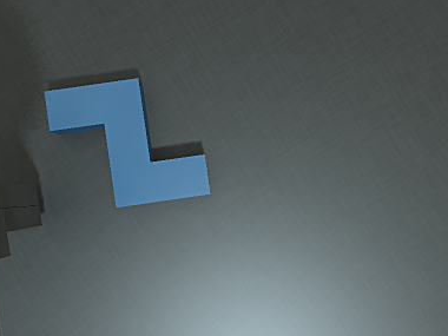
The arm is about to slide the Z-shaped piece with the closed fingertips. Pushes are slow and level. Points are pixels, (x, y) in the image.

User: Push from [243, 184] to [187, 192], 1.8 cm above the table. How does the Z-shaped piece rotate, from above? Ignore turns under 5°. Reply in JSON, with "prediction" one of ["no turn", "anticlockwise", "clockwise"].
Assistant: {"prediction": "clockwise"}

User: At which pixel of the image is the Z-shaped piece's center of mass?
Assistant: [129, 144]

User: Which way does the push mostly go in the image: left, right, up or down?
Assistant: left
